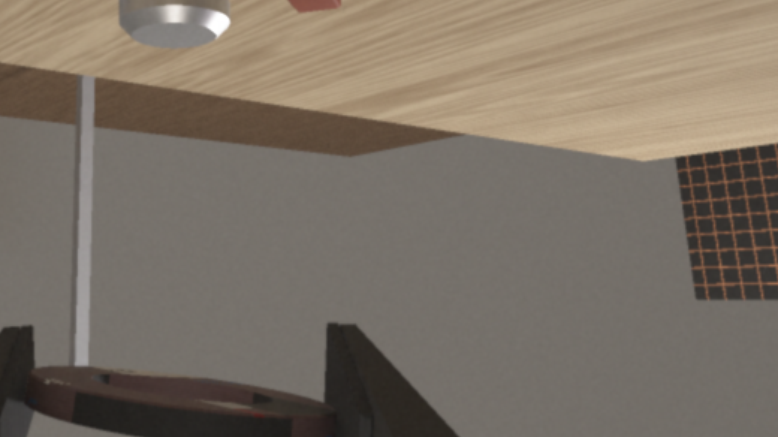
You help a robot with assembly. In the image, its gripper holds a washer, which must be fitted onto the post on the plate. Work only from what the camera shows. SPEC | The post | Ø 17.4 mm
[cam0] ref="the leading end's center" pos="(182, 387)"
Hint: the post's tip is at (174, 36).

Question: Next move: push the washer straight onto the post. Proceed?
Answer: No. Tilt the washer's rear end 7° right, pivoting on its leading end. Then slide it straight on.
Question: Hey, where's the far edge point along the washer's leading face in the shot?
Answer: (181, 374)
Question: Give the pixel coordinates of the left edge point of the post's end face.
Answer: (131, 36)
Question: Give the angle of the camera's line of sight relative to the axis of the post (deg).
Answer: 73°
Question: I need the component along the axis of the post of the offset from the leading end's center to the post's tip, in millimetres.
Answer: 52.4 mm
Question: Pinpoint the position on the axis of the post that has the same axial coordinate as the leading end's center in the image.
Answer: (174, 389)
